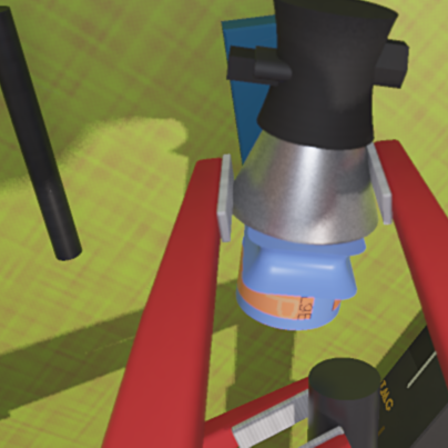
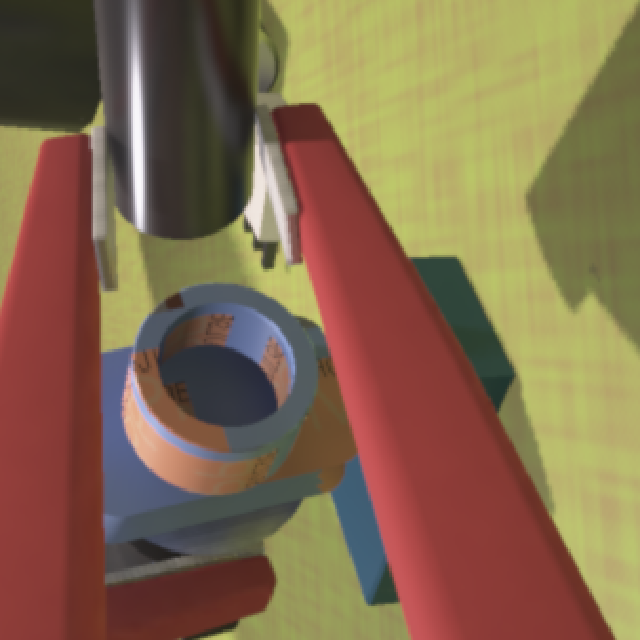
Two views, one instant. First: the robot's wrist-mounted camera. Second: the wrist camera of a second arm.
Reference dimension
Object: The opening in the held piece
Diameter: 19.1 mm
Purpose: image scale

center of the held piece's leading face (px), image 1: (288, 298)
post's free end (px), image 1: (344, 377)
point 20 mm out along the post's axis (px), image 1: (347, 308)
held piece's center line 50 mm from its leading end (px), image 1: (319, 107)
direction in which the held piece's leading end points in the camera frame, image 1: [-0.16, 0.91, 0.39]
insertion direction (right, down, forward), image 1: [-0.02, 0.95, 0.30]
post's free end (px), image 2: (182, 183)
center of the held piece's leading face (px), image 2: (226, 363)
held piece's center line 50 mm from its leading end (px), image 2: (182, 499)
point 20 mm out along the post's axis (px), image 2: (184, 274)
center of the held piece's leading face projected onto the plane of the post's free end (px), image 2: (228, 266)
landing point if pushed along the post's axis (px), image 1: (287, 375)

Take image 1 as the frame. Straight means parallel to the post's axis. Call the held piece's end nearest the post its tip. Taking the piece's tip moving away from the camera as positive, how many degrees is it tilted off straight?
5.3°

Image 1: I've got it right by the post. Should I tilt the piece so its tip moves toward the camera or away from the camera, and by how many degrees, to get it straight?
Tip toward the camera, 5.3°
